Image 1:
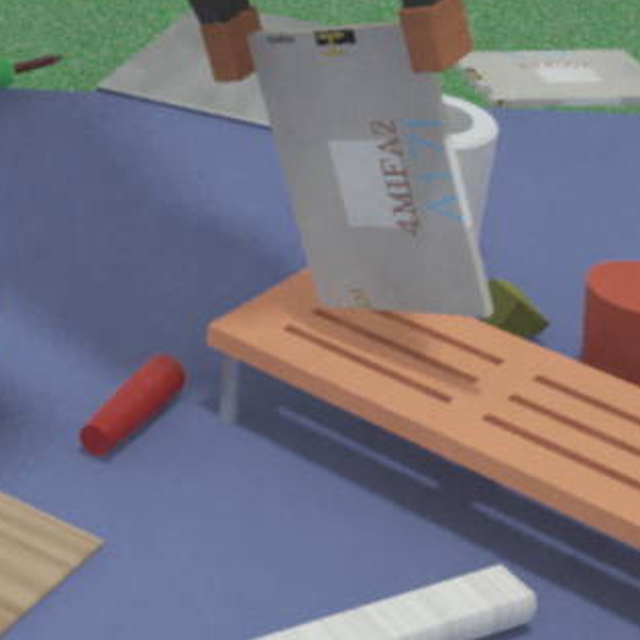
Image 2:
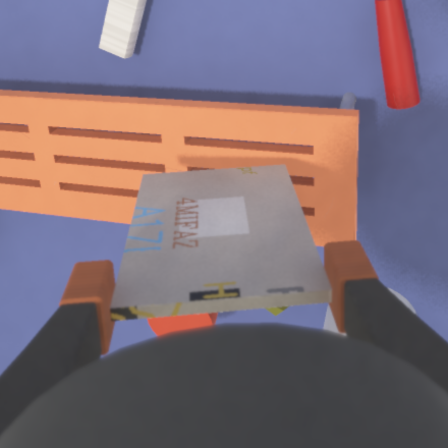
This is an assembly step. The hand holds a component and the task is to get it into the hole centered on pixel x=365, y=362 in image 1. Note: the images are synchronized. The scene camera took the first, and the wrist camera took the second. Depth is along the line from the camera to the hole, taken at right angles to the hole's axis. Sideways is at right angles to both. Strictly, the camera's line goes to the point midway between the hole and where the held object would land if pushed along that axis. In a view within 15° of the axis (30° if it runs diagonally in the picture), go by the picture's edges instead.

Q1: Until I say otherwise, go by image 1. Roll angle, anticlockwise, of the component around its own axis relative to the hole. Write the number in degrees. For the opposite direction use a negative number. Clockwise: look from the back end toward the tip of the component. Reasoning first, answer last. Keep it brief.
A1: Across its tip, its midline runs from (323, 303) to (490, 315)
Matched to the hole, that would run from (323, 303) to (490, 315)
So it's rolled about 0°
=> 0

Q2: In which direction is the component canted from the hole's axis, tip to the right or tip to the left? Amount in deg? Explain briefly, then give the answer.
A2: Tip at (403, 309)
50 mm back along its center line: (354, 118)
If it were straight, that would be at (434, 120)
The difference has a component of 79.2 px to the left
At about 4.45 px/mm, that's 79.2 / 4.45 = 17.8 mm
Its back end leans asin(17.8 / 50) = 21° that way, so its tip points to the right
=> 21° right

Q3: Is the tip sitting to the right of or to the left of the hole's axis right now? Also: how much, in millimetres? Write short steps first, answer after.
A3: Tip at (403, 309), hole at (365, 362)
Gap along the axis ≈ 17.2 mm
Pushed straight in, it lands at (393, 369)
Its miss has a component of 28.7 px to the right
Scale that way ≈ 4.18 px/mm
Offset = 28.7 / 4.18 = 6.9 mm
=> 6.9 mm right

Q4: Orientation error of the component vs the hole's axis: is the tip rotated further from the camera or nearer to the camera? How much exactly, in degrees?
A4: 3° nearer
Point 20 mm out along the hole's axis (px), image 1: (376, 292)
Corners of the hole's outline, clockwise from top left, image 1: (281, 329), (289, 324), (454, 398), (447, 403)
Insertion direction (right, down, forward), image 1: [-0.02, 0.89, 0.45]
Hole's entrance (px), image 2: (247, 145)
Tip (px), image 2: (214, 173)
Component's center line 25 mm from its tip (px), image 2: (216, 206)
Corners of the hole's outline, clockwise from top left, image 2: (183, 136), (313, 145), (313, 154), (184, 144)
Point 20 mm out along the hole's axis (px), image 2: (230, 173)
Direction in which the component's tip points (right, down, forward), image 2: [-0.08, -0.25, 0.96]
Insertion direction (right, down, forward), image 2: [0.26, -0.37, 0.89]
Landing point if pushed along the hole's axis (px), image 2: (229, 149)
